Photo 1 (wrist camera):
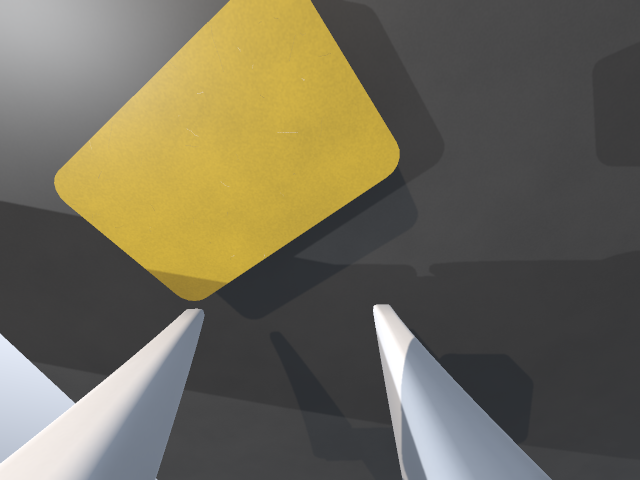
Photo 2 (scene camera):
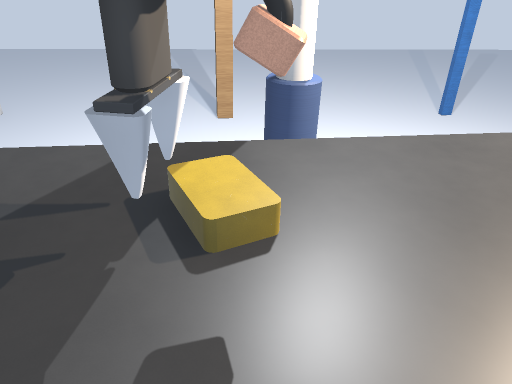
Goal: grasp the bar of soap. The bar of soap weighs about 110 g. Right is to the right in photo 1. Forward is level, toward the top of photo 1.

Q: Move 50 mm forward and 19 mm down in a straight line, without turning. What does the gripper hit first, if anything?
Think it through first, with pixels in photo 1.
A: Path of the gripper's tip: (288, 310) to (286, 147)
Height above the table: 36 mm to 17 mm
After 27 mm, a finger hits the bar of soap at (198, 231).
Answer: The bar of soap
